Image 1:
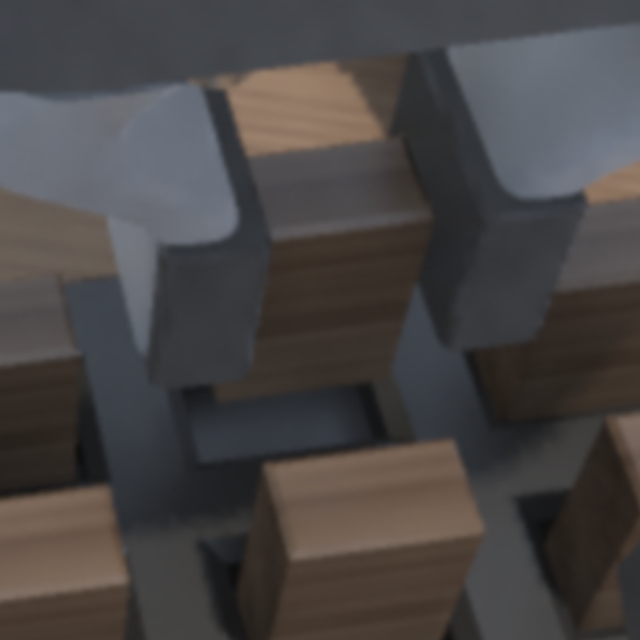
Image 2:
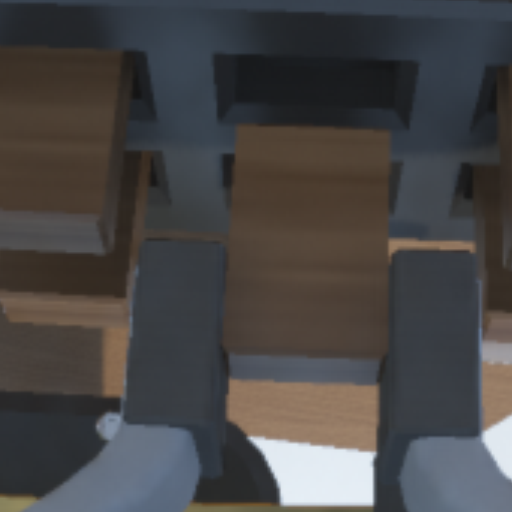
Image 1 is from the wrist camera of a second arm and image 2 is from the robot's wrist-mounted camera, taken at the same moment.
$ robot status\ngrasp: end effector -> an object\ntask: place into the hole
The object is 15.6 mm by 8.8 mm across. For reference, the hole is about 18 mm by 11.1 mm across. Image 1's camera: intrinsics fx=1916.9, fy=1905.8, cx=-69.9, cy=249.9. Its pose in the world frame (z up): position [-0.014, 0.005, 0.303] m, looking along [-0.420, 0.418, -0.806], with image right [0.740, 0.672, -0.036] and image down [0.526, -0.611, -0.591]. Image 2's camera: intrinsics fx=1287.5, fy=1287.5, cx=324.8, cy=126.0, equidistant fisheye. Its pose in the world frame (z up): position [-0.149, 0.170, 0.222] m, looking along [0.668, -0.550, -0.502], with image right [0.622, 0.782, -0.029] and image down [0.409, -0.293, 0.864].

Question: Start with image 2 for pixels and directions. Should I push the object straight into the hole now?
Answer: Yes. It's lined up and straight, so guide it straight in.

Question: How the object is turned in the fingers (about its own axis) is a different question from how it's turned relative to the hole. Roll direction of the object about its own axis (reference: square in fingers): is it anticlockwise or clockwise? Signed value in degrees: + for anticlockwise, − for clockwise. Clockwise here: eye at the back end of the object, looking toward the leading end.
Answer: 0.0
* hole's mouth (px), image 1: (282, 389)
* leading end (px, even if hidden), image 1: (290, 354)
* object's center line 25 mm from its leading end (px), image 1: (325, 185)
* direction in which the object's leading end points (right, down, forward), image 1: [0.04, 0.59, 0.81]
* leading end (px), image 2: (312, 143)
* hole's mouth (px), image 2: (314, 94)
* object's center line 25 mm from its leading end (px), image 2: (303, 368)
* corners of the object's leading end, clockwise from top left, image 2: (243, 122), (383, 128), (378, 163), (245, 157)
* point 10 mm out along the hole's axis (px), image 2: (311, 176)
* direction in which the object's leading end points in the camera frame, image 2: [0.03, -0.86, 0.50]
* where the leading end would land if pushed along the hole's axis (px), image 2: (314, 94)
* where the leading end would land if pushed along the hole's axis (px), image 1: (282, 389)

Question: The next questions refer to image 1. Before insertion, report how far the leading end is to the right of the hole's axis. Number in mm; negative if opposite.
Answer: 0.0
